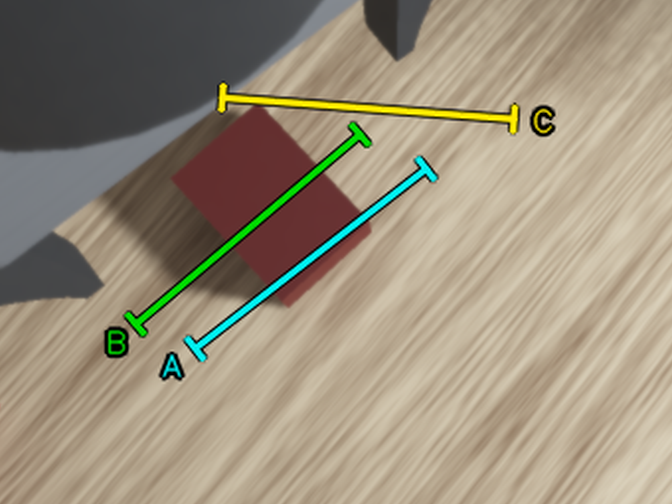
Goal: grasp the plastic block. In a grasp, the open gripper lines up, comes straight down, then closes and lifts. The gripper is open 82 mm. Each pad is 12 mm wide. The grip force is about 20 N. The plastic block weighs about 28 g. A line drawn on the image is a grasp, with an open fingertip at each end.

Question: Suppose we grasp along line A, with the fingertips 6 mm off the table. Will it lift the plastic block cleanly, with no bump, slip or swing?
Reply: Yes
